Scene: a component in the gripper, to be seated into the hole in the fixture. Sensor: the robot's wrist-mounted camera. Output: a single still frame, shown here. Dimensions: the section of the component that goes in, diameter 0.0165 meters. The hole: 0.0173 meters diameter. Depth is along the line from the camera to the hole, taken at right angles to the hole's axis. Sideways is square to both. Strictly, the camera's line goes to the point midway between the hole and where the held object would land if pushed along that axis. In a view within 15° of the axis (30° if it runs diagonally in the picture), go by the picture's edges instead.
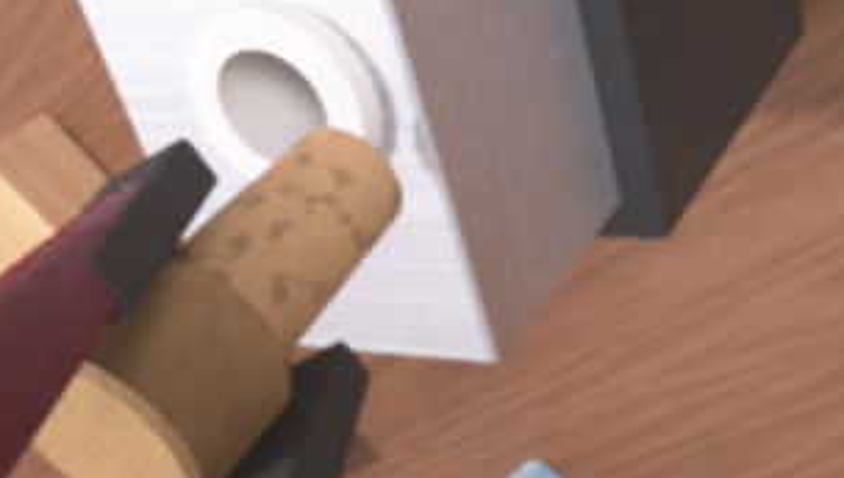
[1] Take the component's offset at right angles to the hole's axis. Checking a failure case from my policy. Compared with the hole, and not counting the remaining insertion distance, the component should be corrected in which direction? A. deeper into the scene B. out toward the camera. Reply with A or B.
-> A
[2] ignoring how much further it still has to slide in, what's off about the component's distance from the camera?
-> it's too close
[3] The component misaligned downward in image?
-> Yes
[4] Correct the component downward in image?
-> No
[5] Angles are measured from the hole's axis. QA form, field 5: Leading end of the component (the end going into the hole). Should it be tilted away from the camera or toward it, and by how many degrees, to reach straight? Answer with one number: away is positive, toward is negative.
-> 5°
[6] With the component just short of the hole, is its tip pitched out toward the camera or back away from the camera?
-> Out toward the camera
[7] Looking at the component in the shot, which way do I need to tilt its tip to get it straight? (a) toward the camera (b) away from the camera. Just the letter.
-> b
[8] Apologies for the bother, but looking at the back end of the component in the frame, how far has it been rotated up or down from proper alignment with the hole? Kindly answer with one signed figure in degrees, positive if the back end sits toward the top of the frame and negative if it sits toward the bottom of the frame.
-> -3°
